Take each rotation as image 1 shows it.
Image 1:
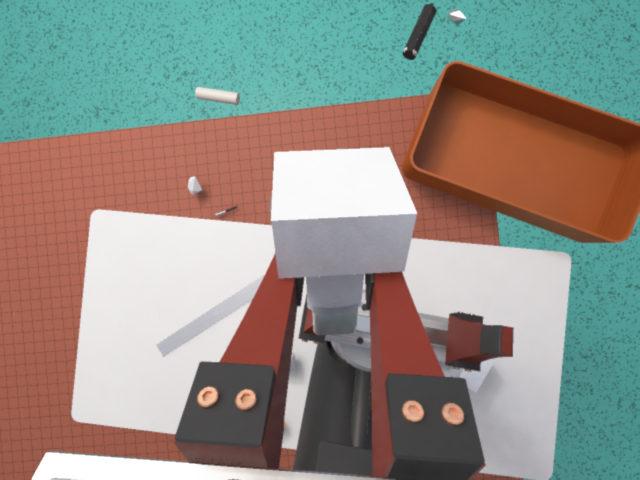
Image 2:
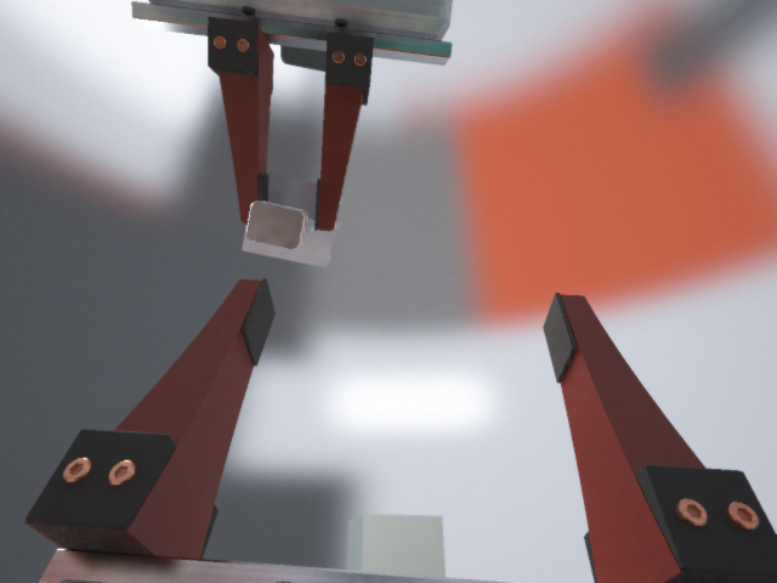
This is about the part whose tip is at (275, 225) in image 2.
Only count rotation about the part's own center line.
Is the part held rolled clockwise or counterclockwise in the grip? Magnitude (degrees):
counterclockwise, 7.5°
